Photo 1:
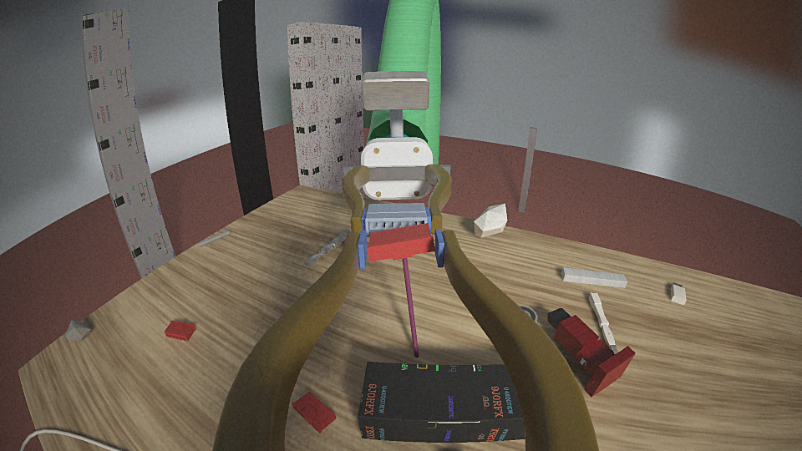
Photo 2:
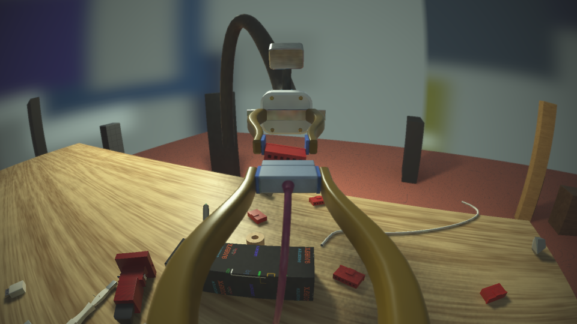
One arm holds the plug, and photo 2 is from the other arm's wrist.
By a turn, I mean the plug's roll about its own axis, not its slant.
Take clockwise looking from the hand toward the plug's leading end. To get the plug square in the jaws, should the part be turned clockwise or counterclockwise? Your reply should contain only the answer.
clockwise
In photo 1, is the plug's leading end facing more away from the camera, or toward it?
away
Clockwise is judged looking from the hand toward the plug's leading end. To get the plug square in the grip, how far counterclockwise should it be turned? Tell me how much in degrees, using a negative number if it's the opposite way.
-9
